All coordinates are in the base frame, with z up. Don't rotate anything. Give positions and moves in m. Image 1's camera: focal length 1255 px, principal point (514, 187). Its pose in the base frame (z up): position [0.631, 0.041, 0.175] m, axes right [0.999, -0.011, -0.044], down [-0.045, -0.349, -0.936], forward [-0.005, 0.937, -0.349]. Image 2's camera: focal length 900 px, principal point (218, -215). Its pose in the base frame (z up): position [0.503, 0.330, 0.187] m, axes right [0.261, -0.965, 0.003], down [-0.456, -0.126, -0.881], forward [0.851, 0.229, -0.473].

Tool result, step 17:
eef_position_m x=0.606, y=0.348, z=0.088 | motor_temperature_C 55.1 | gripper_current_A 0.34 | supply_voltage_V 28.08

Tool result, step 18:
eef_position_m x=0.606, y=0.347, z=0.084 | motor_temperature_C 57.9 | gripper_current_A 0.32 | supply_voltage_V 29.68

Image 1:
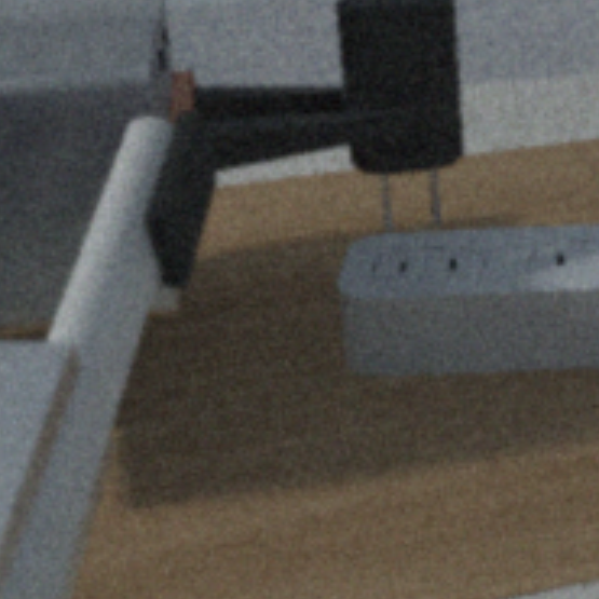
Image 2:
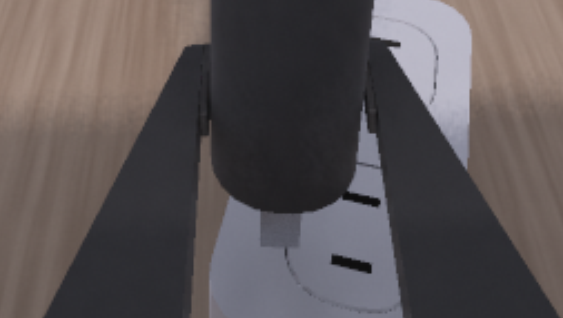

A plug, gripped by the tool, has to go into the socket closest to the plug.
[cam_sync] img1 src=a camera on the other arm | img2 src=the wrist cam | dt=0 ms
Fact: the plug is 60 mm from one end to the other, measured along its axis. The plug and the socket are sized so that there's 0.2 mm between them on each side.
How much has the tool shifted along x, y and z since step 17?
x=0.000, y=-0.001, z=-0.004

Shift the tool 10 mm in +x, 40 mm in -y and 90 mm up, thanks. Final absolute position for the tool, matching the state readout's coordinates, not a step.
x=0.616, y=0.307, z=0.174

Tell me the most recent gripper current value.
0.32 A
